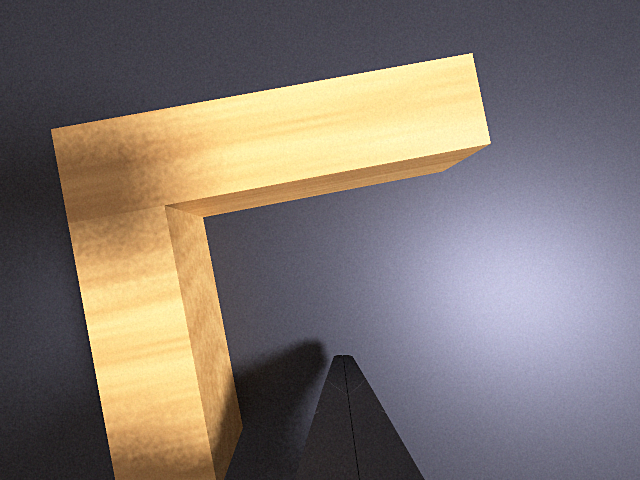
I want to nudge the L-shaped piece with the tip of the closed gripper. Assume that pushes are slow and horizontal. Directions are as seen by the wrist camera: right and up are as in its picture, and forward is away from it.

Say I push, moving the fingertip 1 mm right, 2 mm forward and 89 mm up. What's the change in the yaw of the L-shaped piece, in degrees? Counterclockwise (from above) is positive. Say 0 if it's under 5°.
30
